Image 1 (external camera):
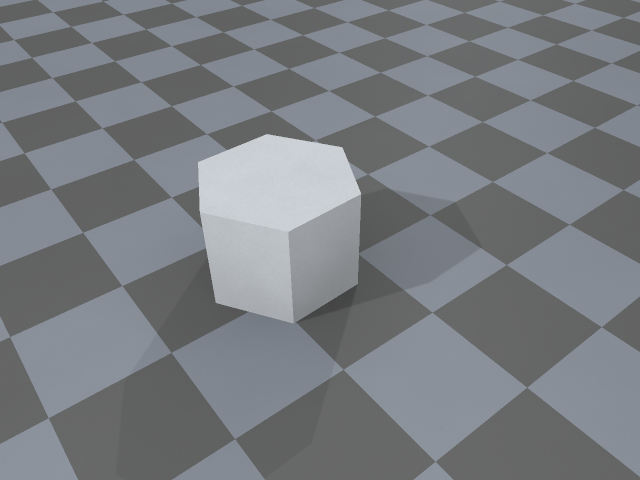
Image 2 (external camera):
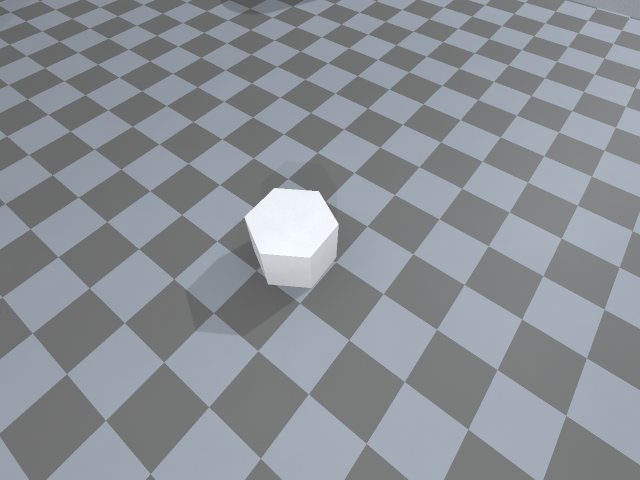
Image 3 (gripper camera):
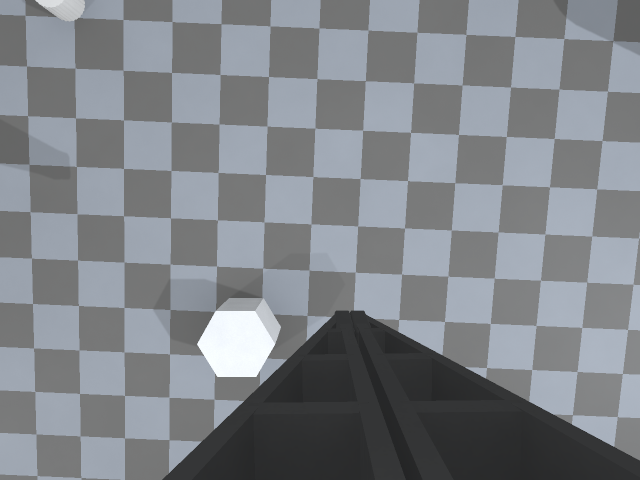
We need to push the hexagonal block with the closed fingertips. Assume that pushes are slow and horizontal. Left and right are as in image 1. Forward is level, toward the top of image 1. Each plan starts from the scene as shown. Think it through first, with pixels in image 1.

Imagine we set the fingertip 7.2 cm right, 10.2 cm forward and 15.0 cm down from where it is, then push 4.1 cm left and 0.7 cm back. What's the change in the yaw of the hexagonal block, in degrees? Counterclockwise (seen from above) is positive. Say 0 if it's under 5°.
Center of mass: (279, 224)
Path: (416, 213) to (304, 226)
Looking along the push, its line passes 0.7 cm right of the center of mass.
Pushing on the right turns it counterclockwise.
Answer: 28

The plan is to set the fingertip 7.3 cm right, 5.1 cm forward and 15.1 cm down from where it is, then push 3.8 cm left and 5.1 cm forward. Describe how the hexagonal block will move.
Center of mass: (279, 224)
Path: (440, 314) to (316, 214)
Looking along the push, its line passes 1.9 cm right of the center of mass.
Pushing on the right turns it counterclockwise.
Answer: It slides, and turns counterclockwise by about 35° (seen from above).
